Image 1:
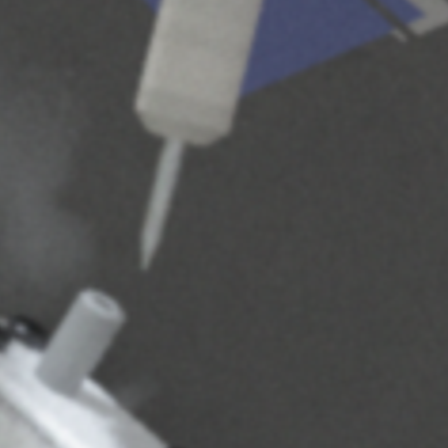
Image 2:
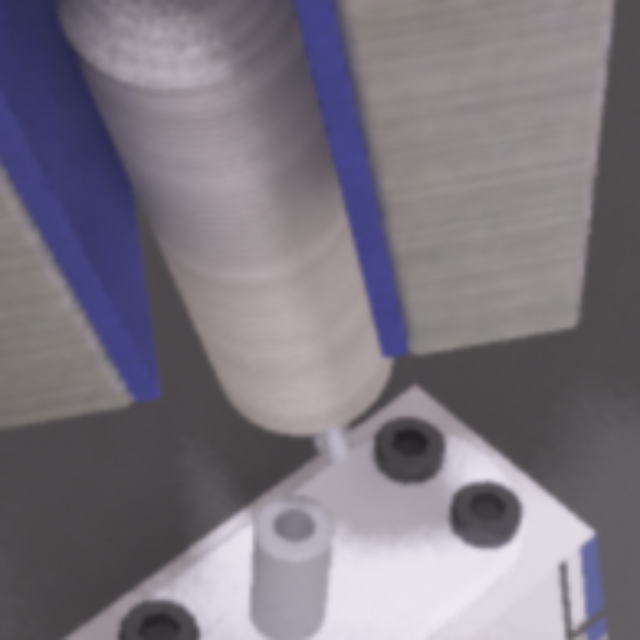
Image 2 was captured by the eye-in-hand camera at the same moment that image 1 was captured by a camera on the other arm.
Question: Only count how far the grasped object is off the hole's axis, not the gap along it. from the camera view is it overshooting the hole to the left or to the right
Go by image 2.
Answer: to the right
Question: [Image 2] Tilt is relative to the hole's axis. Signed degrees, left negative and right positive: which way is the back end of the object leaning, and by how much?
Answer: -10°
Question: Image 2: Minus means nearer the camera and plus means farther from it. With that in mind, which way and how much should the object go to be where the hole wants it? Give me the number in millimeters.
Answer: -0.9 mm
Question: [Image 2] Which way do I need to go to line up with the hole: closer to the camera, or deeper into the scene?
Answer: Closer to the camera.
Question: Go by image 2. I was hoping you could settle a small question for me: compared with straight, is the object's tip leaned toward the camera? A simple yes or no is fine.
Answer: No
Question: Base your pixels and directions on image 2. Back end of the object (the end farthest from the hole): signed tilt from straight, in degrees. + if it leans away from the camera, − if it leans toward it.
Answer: -16°
